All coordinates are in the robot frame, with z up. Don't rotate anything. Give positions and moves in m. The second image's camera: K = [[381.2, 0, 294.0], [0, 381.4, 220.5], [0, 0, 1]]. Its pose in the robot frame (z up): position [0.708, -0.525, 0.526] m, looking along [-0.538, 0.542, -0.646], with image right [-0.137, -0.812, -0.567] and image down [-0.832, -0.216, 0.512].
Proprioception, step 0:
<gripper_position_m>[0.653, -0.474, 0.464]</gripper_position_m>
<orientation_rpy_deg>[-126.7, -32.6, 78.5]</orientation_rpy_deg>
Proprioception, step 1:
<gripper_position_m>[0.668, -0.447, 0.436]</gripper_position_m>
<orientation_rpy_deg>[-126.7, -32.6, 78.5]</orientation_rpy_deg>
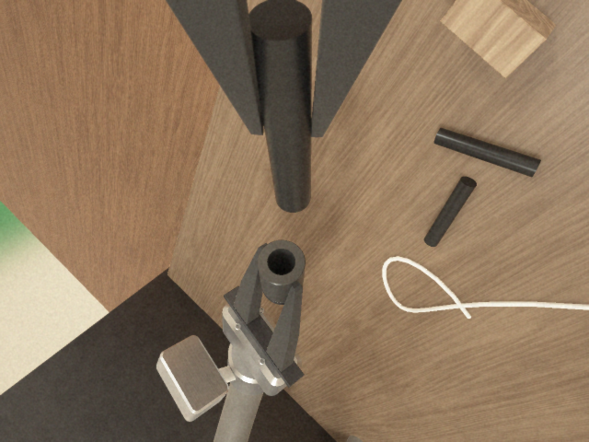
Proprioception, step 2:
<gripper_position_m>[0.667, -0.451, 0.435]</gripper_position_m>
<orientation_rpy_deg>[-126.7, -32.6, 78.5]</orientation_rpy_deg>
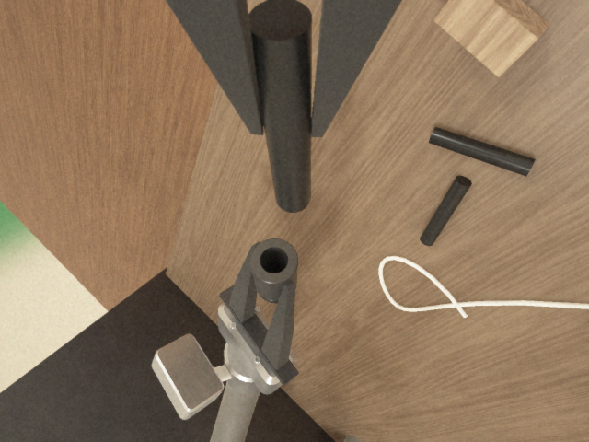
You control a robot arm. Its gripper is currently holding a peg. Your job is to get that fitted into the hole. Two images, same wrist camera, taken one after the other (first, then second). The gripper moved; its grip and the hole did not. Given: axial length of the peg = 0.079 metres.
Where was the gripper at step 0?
[0.653, -0.474, 0.464]
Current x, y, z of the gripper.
[0.667, -0.451, 0.435]
